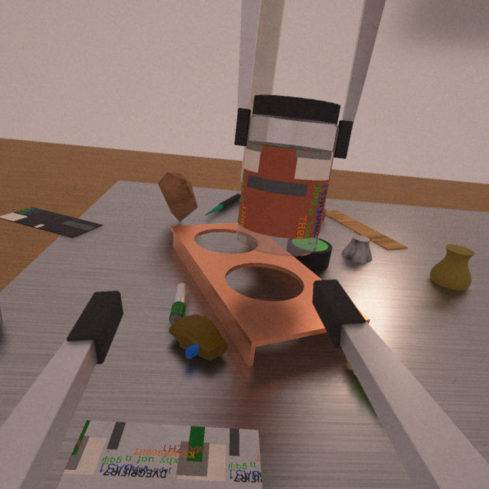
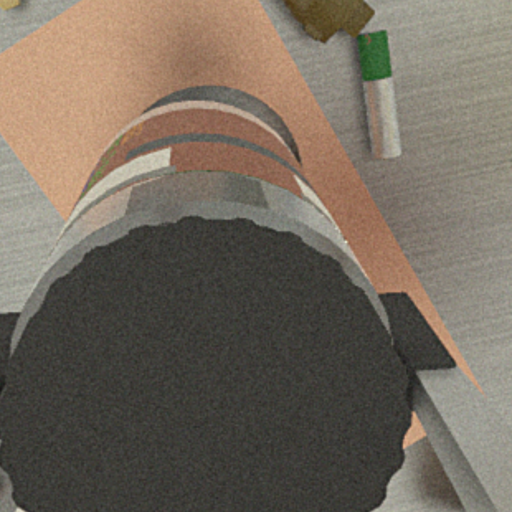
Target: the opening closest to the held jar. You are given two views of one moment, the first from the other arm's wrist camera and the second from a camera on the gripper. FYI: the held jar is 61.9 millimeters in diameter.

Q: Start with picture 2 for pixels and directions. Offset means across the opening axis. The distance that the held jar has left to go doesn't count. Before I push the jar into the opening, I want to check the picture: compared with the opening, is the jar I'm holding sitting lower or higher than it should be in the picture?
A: lower
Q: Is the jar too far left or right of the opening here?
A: left
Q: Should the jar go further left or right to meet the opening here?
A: right
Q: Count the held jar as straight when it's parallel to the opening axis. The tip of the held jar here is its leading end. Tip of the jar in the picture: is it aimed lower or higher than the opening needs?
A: higher
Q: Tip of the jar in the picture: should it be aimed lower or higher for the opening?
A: lower
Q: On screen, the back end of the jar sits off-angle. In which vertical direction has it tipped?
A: Down
